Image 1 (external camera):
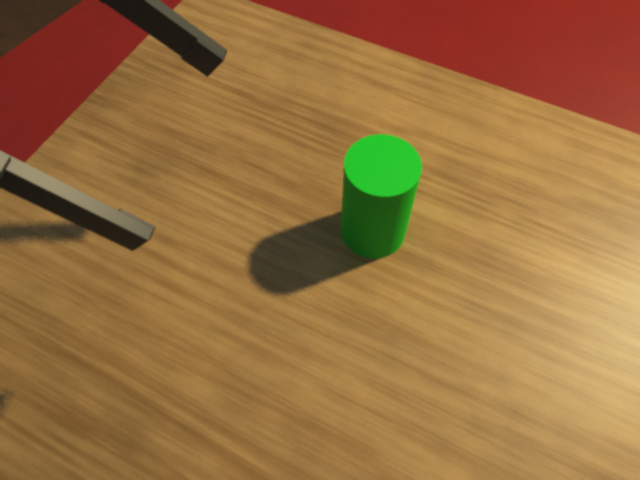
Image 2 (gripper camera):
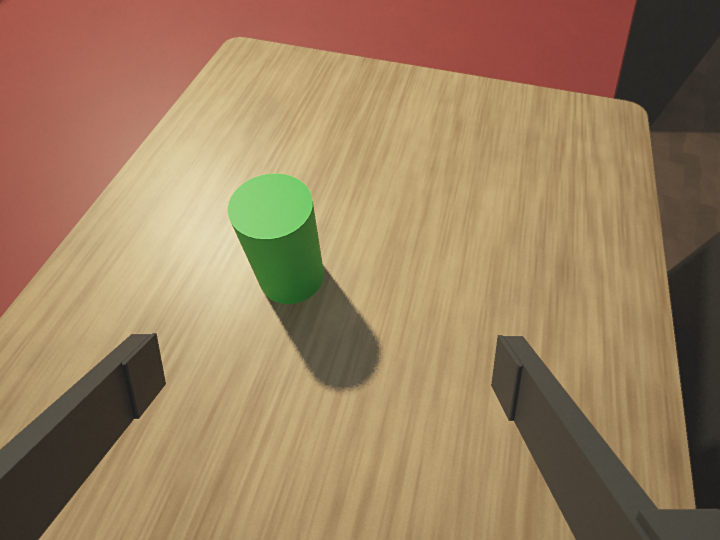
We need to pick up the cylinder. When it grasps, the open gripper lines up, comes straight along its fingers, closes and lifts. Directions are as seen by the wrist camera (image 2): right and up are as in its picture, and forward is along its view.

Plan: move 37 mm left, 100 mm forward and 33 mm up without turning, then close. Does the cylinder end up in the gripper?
Yes

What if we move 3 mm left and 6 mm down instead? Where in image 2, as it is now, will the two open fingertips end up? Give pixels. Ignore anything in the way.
[152, 379] and [484, 381]

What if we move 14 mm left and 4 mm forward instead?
[122, 356] and [444, 357]

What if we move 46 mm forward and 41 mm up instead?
[217, 233] and [456, 234]

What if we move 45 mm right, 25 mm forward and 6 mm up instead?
[322, 326] and [597, 328]

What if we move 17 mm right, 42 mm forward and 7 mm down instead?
[256, 352] and [500, 353]

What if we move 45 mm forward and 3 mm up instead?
[216, 326] and [457, 327]

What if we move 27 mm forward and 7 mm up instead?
[198, 324] and [469, 325]

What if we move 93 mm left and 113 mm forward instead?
[97, 315] and [267, 316]
